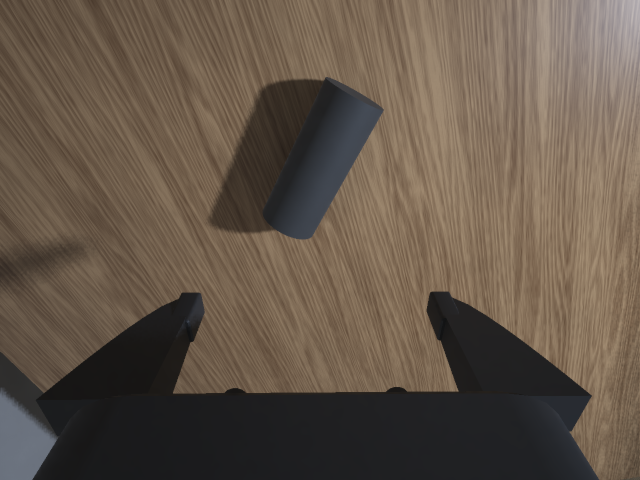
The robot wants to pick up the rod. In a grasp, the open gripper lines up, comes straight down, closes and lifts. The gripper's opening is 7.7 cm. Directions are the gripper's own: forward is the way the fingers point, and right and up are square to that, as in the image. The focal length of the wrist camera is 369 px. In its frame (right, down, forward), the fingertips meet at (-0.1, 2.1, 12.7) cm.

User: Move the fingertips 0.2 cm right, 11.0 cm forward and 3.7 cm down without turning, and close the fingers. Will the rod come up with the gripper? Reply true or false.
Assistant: false

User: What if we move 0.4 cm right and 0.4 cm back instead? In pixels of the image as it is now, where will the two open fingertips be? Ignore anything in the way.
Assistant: (212, 310) and (442, 309)

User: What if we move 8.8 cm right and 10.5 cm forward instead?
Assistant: (399, 186) and (528, 185)
